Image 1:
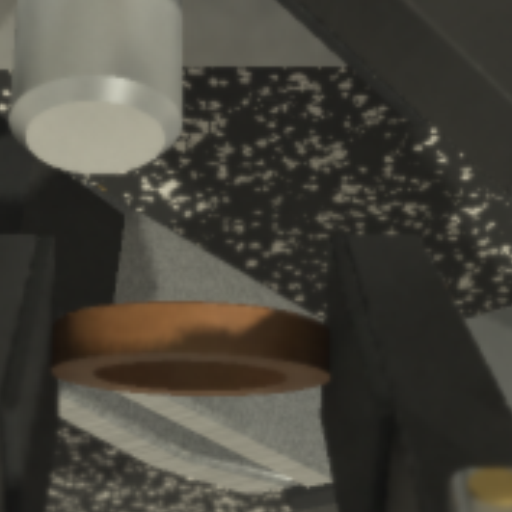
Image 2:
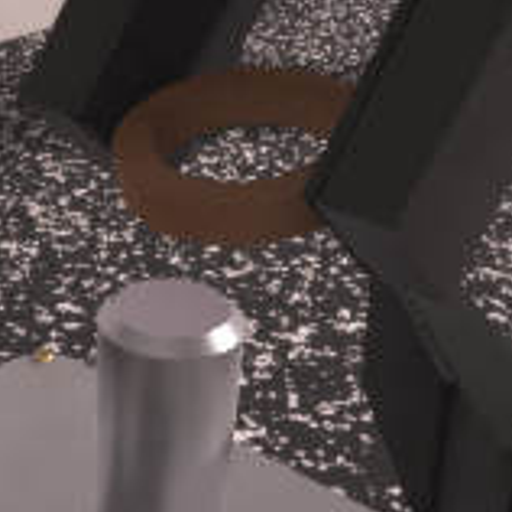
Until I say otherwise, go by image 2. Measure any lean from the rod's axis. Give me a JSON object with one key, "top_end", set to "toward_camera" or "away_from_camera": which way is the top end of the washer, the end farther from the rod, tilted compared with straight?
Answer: {"top_end": "toward_camera"}
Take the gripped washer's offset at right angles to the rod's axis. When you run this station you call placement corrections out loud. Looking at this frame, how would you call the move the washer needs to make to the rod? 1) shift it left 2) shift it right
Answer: 1
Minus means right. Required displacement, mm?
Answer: 8.0 mm
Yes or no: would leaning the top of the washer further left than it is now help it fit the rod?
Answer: no
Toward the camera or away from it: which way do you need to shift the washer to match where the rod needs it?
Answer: Away
